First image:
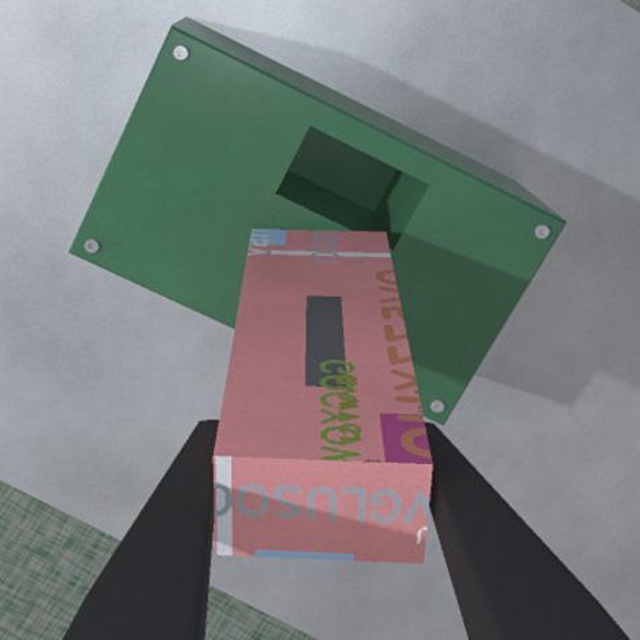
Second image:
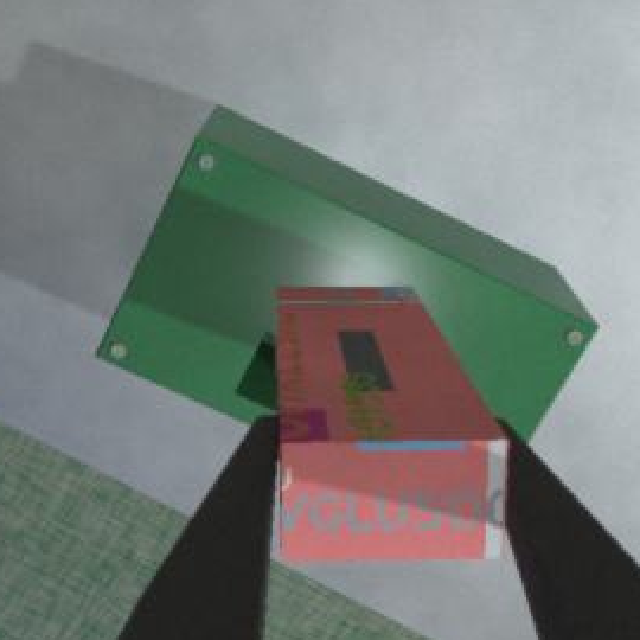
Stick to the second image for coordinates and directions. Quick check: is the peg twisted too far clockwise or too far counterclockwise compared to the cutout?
counterclockwise

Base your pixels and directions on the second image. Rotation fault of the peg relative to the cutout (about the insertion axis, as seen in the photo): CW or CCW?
CCW

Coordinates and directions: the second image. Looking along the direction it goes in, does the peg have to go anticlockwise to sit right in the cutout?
No

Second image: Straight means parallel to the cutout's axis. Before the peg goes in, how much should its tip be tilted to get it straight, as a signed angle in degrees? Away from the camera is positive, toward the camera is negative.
-6°

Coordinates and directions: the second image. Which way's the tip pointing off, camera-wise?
Away from the camera.

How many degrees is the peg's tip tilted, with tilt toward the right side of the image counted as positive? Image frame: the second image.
-3°

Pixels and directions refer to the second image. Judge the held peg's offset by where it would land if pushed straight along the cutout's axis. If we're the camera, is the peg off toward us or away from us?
toward us

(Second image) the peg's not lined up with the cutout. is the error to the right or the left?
to the right

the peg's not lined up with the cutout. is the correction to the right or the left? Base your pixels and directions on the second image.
to the left
